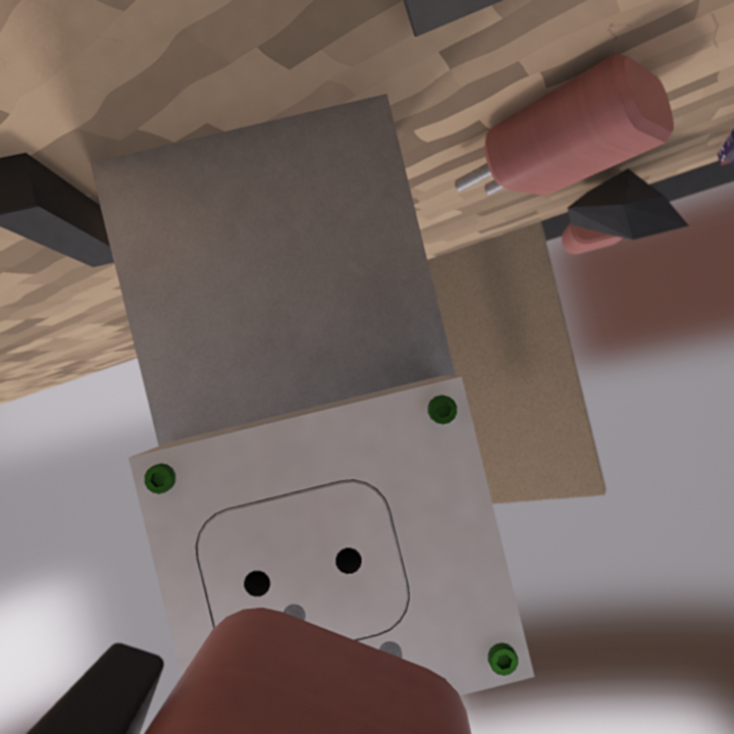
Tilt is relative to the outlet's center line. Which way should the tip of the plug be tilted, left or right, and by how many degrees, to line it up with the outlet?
Left, 3 degrees
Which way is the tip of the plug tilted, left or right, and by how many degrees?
Right, 3 degrees
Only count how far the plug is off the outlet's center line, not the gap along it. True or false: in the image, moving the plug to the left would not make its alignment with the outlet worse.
True
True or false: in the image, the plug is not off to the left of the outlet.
True
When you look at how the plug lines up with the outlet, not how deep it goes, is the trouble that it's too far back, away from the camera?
Yes
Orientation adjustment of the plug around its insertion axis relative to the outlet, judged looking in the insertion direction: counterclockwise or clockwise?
counterclockwise
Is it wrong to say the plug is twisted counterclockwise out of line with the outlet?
Yes
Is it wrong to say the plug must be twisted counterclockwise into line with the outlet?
No
